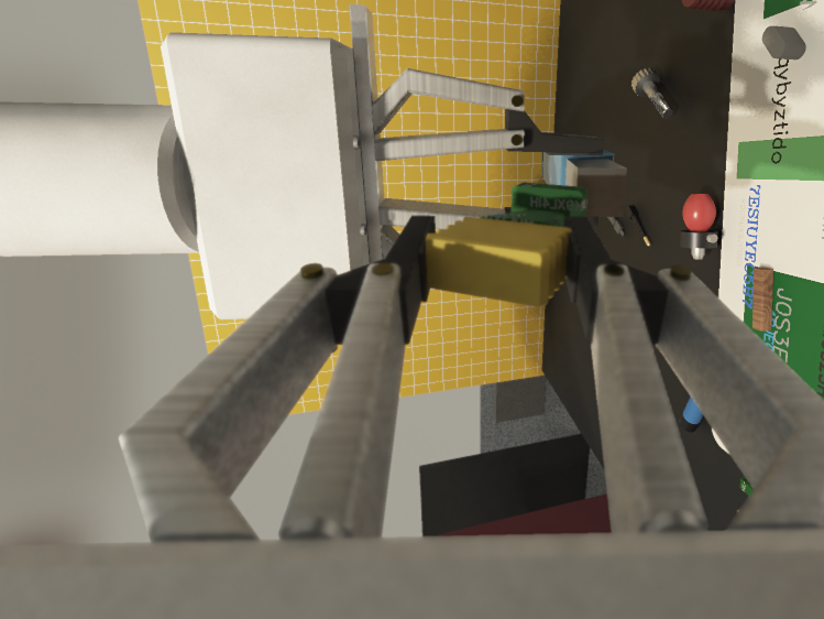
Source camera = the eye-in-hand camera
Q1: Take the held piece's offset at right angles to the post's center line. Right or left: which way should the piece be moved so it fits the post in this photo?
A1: right
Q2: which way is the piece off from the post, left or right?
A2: left
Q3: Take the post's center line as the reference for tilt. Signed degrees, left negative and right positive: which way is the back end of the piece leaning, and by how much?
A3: -23°
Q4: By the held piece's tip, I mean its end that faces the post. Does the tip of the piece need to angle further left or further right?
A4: Further left
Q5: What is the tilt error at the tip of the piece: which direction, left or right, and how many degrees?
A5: Right, 23°
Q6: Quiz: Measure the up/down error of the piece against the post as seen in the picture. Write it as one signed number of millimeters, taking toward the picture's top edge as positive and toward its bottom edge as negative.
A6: -7.1 mm
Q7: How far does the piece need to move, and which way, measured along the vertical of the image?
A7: 7.1 mm toward the top
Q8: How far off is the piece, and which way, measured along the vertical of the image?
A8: 7.1 mm toward the bottom
